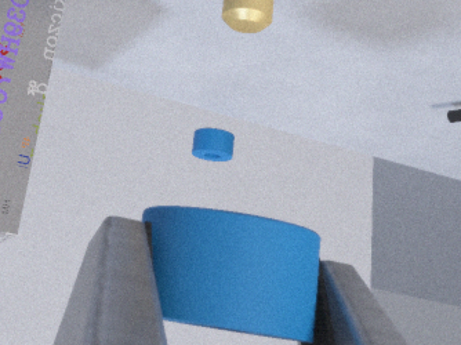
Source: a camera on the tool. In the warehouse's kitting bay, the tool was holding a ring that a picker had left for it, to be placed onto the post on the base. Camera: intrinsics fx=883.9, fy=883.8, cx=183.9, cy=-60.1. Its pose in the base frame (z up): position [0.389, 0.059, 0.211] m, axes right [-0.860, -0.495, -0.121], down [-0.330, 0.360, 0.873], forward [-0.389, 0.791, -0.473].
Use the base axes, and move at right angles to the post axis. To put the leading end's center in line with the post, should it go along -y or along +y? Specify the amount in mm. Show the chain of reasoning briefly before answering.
Move right ≈ -0.5 mm, along [-0.85, -0.52, 0.00]
Move farther from the camera ≈ -3.2 mm, along [-0.52, 0.85, 0.00]
y: -0.5 × -0.52 + -3.2 × 0.85 = -2.5 mm
So: -y, 2.5 mm

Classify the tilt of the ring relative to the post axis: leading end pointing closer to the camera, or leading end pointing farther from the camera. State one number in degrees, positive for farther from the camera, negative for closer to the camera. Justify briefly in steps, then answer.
If it were straight, the ring would be seen about 79° from end-on
It's seen about 83° from end-on
Its back end leans 83 - 79 = 4° farther from the camera, so its leading end points closer to the camera
So: -4

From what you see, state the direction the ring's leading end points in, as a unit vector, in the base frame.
[0.01, -0.07, -1.00]

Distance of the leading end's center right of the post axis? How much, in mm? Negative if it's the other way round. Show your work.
Leading end at (231, 223), post at (246, 26)
Gap along the axis ≈ 25.7 mm
Pushed straight on, it lands at (248, 35)
Its miss has a component of 3.5 px right
Scale that way ≈ 7.22 px/mm
Offset = 3.5 / 7.22 = 0.5 mm
So: 0.5

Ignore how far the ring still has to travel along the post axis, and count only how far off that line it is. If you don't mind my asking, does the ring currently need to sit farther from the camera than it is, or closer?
closer

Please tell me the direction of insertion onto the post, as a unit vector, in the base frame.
[0.00, 0.00, -1.00]

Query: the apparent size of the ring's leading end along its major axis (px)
179 px

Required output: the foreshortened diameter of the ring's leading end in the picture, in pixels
23 px

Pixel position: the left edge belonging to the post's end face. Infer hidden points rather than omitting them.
(228, 24)

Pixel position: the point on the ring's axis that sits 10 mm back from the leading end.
(221, 307)

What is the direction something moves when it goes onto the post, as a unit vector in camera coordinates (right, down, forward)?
[0.12, -0.87, 0.47]

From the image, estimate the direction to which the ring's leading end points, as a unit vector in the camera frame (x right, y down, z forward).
[0.15, -0.90, 0.41]

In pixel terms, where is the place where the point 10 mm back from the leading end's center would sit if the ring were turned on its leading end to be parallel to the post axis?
(223, 307)
